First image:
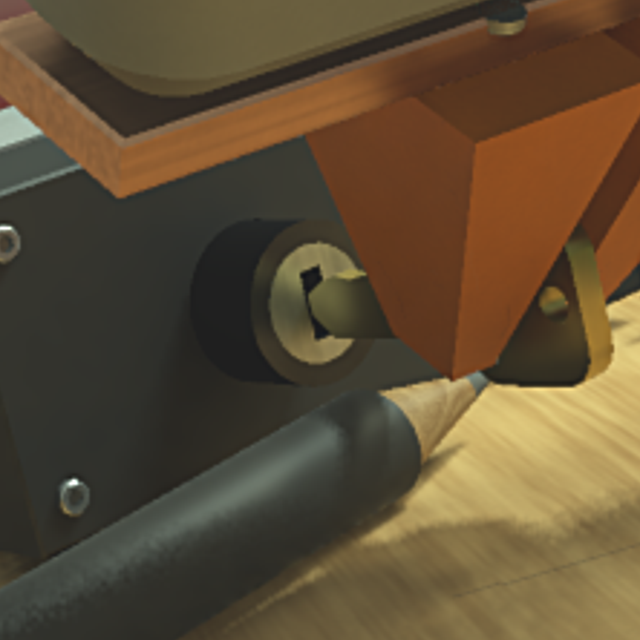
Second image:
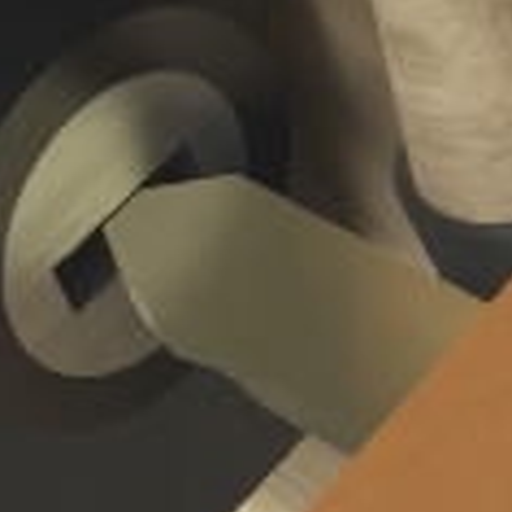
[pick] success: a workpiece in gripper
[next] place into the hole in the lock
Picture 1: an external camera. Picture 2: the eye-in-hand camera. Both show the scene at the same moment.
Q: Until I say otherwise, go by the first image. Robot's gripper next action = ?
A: It's lined up and straight, so slide it straight in.
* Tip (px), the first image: [318, 302]
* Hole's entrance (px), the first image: [317, 303]
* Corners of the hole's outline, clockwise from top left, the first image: [298, 272], [319, 264], [335, 333], [315, 341]
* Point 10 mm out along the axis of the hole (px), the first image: [371, 305]
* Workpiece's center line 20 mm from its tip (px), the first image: [435, 301]
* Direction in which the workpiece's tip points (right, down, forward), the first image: [-0.64, -0.08, 0.76]
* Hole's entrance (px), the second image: [131, 226]
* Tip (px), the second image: [132, 229]
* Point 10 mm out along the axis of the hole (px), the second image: [306, 321]
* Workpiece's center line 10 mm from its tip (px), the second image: [303, 321]
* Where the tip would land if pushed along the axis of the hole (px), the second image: [128, 227]
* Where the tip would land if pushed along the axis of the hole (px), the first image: [317, 302]
